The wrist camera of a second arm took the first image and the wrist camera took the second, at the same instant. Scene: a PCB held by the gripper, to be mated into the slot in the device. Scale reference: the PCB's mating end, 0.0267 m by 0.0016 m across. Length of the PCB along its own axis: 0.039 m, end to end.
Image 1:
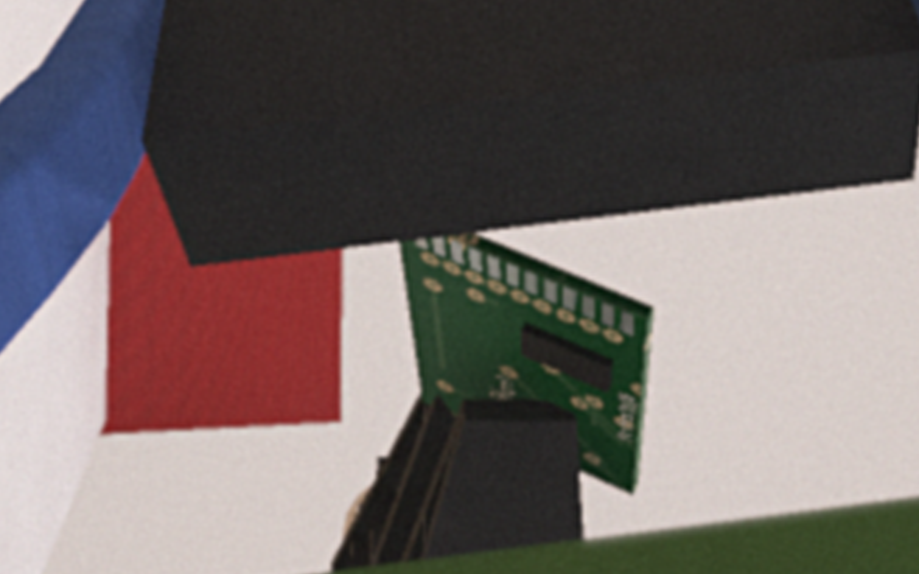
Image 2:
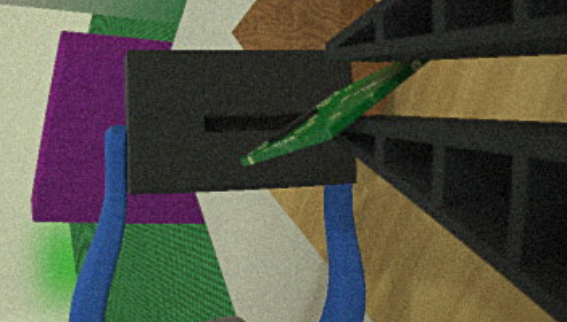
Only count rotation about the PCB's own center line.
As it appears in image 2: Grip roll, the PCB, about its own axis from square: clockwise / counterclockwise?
Counterclockwise

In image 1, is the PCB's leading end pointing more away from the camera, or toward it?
Toward
